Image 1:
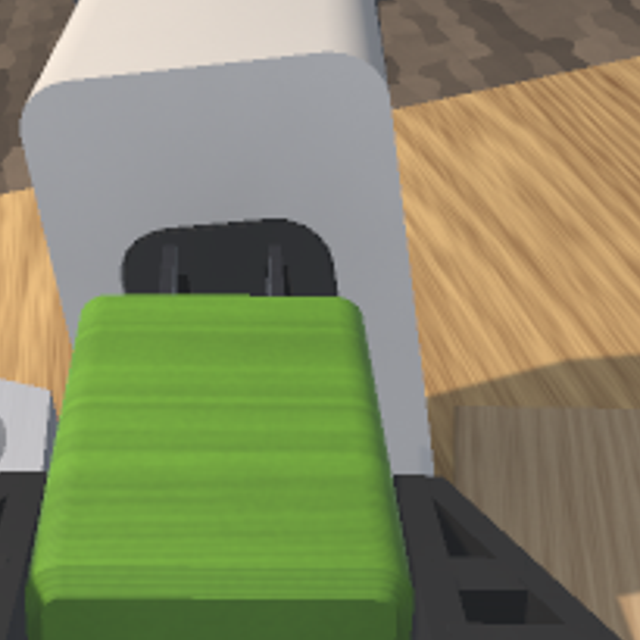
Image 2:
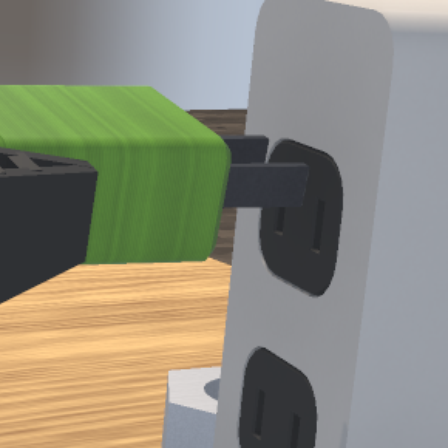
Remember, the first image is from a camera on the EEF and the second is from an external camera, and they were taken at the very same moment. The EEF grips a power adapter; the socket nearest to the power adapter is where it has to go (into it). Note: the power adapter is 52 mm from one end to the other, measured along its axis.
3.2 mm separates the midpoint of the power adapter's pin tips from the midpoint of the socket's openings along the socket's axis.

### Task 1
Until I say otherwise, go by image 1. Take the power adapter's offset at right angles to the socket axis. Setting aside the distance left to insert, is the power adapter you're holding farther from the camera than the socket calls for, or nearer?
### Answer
Nearer
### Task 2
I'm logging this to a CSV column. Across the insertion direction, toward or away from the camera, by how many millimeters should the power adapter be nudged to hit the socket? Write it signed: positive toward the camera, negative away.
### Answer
-6.9
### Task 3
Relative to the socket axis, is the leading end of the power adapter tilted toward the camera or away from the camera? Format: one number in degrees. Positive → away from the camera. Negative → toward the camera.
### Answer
+1
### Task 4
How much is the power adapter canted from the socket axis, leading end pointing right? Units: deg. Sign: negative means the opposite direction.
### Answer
-4
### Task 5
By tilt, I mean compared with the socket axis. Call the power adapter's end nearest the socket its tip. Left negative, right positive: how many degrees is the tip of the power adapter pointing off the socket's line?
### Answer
-4°
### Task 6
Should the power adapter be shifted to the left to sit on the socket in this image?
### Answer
No
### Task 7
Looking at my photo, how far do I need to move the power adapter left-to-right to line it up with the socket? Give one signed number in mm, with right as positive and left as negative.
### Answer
+1.5 mm
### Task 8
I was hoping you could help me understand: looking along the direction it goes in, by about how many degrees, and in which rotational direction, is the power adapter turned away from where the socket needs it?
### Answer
9° clockwise
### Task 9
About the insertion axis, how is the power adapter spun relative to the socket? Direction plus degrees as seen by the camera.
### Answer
CW 9°
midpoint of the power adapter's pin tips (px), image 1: [221, 265]
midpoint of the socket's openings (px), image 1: [230, 297]
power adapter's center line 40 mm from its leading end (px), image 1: [219, 541]
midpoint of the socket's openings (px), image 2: [298, 216]
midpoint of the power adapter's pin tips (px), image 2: [284, 170]
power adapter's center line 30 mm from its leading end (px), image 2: [101, 172]
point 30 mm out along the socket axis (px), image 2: [113, 216]
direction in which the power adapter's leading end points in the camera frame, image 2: [0.95, -0.05, 0.32]
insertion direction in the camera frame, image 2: [0.96, -0.02, 0.26]
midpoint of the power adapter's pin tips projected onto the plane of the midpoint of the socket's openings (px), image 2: [304, 170]
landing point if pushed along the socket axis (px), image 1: [223, 249]
